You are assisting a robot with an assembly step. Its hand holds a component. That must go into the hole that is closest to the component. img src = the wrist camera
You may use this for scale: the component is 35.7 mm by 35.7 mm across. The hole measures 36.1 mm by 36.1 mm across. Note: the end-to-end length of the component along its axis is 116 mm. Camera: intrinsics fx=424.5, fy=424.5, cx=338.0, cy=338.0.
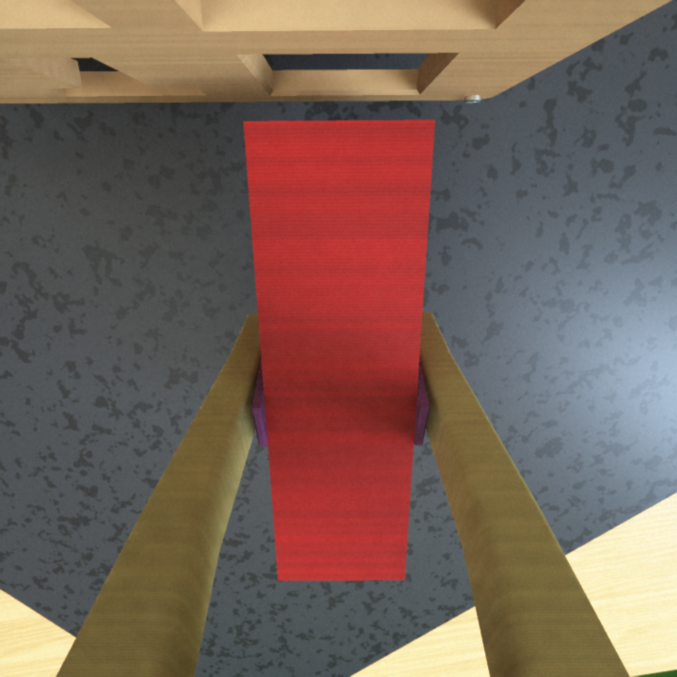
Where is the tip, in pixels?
(339, 130)

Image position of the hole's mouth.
(346, 78)

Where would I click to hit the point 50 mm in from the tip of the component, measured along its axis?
(340, 338)

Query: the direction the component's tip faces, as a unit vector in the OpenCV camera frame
[-0.01, -0.94, -0.35]

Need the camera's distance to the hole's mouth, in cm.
10.6 cm

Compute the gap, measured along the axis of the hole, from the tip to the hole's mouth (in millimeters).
10 mm

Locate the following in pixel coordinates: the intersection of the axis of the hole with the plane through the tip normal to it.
(346, 129)

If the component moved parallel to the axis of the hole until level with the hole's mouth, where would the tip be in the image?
(338, 80)

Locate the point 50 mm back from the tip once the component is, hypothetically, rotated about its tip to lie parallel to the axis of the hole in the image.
(340, 338)

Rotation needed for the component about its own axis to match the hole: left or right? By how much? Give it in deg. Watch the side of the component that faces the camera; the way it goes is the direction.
0 degrees

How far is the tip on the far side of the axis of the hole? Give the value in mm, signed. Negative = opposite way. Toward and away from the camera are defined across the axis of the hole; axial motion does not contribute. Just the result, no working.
2

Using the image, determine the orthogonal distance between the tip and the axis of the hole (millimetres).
3 mm
